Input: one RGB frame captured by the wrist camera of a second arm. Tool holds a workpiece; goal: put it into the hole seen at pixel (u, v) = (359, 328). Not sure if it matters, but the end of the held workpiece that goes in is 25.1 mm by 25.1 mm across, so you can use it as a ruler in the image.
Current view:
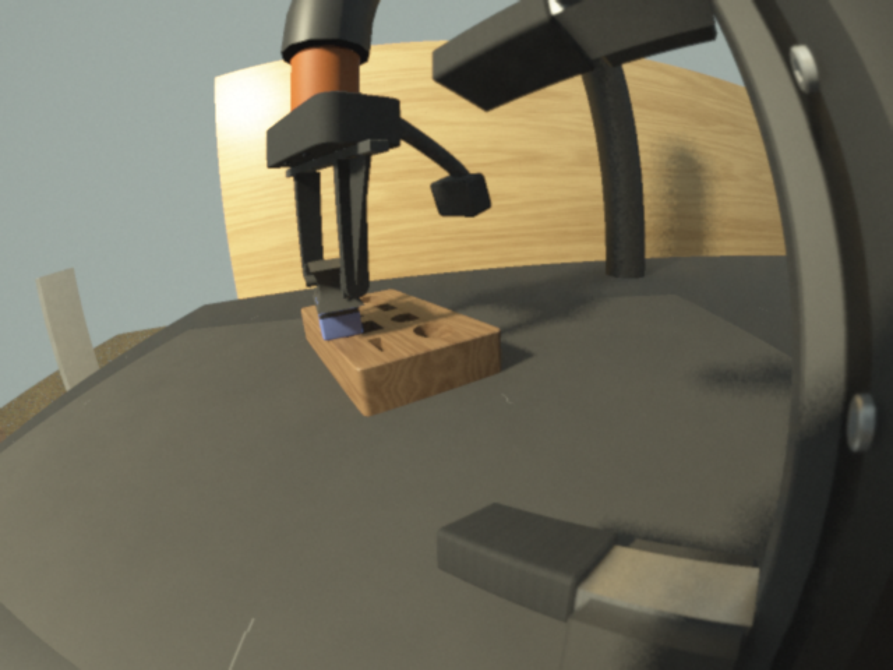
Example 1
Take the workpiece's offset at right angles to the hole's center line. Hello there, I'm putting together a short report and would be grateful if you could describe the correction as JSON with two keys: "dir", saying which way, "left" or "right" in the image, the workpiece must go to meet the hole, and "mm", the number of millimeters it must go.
{"dir": "right", "mm": 12.4}
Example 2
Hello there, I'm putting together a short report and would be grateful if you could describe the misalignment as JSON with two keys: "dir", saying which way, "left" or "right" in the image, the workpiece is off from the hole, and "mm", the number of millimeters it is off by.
{"dir": "left", "mm": 12.4}
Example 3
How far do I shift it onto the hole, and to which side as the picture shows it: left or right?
12.4 mm to the right
